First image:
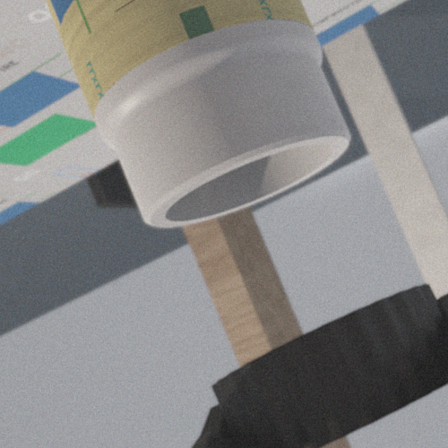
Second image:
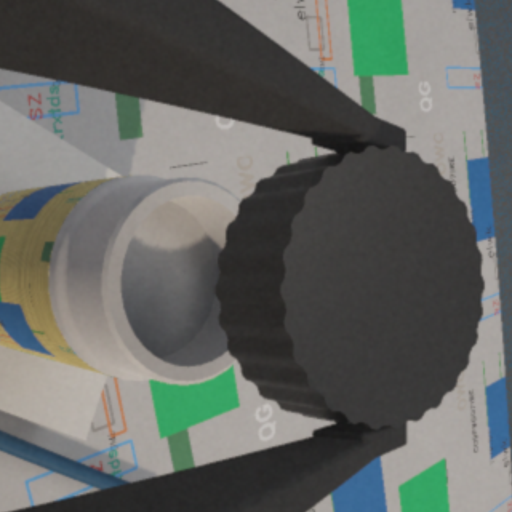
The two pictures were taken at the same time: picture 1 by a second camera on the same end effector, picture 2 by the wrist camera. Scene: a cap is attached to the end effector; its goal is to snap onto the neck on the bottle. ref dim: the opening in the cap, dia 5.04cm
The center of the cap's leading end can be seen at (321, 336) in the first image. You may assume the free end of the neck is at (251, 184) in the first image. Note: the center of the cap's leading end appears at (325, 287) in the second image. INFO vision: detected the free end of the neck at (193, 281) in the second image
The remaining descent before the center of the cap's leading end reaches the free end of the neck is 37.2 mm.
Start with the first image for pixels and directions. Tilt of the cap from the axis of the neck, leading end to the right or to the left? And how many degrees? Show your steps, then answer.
Leading end at (321, 336)
20 mm back along its center line: (359, 417)
If it were straight, that would be at (356, 418)
The difference has a component of 3.3 px to the right
At about 4.46 px/mm, that's 3.3 / 4.46 = 0.7 mm
Its rear end leans asin(0.7 / 20) = 2° that way, so its leading end points to the left
Answer: 2 degrees left
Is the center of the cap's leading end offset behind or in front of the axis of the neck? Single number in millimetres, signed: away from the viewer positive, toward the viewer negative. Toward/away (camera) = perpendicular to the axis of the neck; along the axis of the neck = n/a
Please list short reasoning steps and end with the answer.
The first image: leading end at (321, 336), neck at (251, 184)
The second image: leading end at (325, 287), neck at (193, 281)
Let g be the gap along the axis, d the offset away from the first image's camera, and s the offset to the right in the first image
s ≈ 1.3 mm
In the first image it looks 37.8 mm out along the axis: 0.98 g + 0.2 d = 37.8
In the second image it looks 27.4 mm out along the axis: 0.58 g + 0.81 d + 0.07 s = 27.4
Solving: g = 37.1 mm, d = 7.1 mm
Answer: 7.1
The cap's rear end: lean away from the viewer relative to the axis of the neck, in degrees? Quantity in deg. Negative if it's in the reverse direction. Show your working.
If it were straight, the cap would be seen about 91° from end-on
It's seen about 86° from end-on
Its rear end leans 91 - 86 = 5° toward the viewer, so its leading end points away from the viewer
Answer: -5
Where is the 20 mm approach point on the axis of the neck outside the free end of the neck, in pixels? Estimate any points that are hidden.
(286, 266)
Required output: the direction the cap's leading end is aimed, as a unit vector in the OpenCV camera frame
[-0.42, -0.89, 0.17]
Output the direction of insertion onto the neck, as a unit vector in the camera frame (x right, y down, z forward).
[-0.39, -0.92, 0.08]
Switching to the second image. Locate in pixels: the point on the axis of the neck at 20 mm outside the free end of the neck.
(246, 285)
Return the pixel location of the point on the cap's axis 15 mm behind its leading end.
(374, 287)
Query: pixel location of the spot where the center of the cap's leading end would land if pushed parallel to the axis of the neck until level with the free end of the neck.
(217, 280)
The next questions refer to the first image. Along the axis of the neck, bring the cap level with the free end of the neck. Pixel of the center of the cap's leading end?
(258, 187)
